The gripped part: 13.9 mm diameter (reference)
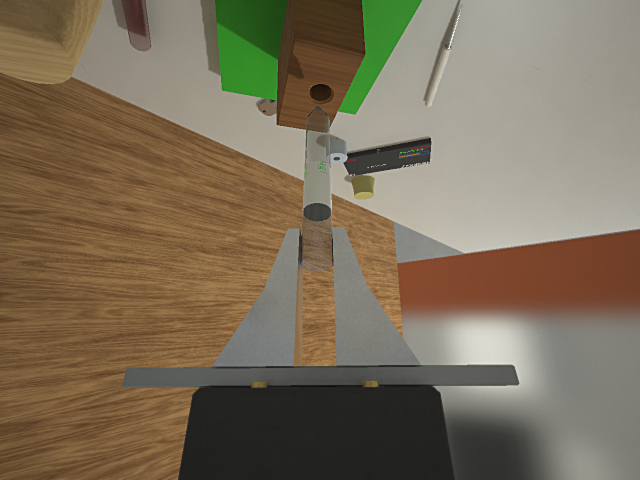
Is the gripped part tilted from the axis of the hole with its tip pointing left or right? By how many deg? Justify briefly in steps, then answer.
Tip at (317, 108)
50 mm back along its center line: (317, 163)
If it were straight, that would be at (318, 181)
The difference has a component of 0.9 px left
At about 1.77 px/mm, that's 0.9 / 1.77 = 0.5 mm
Its tail end leans asin(0.5 / 50) = 1° that way, so its tip points right
So: right, 1°
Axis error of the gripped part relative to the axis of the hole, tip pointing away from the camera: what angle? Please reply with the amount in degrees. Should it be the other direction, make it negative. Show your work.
If it were straight, the gripped part would be seen about 51° from end-on
It's seen about 32° from end-on
Its tail end leans 51 - 32 = 19° towards the camera, so its tip points away from the camera
So: 19
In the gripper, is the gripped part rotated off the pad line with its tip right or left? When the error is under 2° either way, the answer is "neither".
neither
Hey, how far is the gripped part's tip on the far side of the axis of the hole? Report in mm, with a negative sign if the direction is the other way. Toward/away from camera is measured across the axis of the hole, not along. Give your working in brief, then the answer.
Tip at (317, 108), hole at (320, 94)
Gap along the axis ≈ 15.7 mm
Pushed straight in, it lands at (317, 87)
Its miss has a component of 6.7 px towards the camera
Scale that way ≈ 1.15 px/mm
Offset = 6.7 / 1.15 = 5.8 mm
So: -5.8
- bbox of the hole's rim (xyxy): [309, 86, 331, 102]
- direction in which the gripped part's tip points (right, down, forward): [0.00, -0.84, 0.54]
